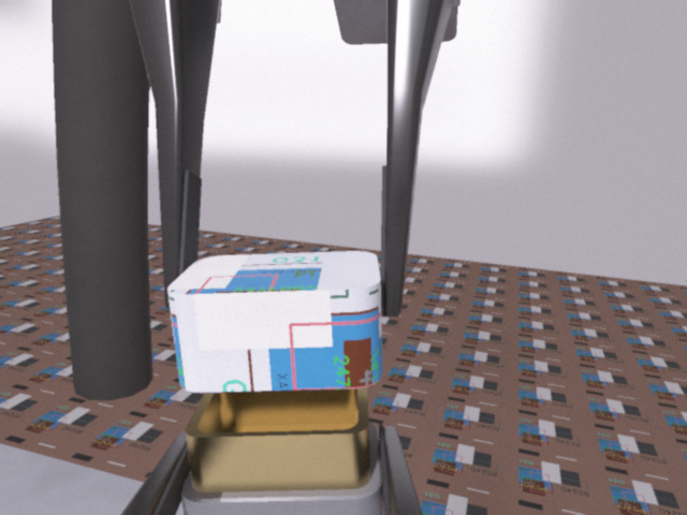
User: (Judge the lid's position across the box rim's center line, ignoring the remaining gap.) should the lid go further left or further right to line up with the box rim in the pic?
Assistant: further left
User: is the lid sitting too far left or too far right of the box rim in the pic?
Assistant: too far right
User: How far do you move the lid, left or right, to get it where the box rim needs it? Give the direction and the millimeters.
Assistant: 1.9 mm left
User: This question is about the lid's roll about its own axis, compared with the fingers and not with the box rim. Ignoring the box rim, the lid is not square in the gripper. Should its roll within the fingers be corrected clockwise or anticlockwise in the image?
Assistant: Clockwise
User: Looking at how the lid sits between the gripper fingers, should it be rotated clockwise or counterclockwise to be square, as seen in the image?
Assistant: Clockwise
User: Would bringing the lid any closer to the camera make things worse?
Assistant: No
